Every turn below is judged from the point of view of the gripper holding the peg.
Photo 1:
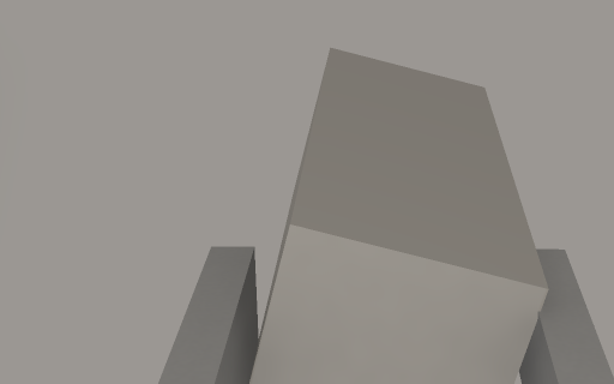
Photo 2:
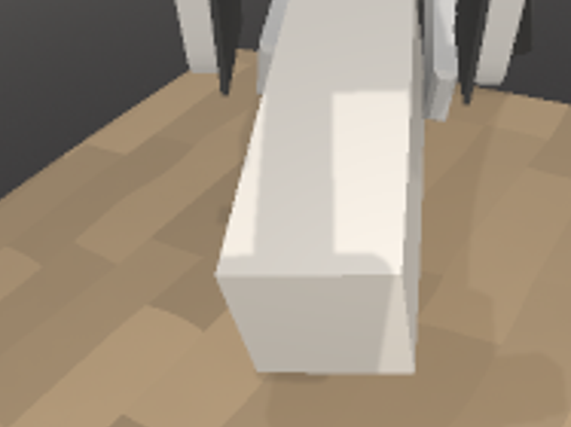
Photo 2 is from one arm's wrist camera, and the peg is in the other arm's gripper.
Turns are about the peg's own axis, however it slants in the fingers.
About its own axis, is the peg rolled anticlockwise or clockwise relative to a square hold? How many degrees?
Clockwise, 15°
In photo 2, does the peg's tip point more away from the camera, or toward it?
Toward
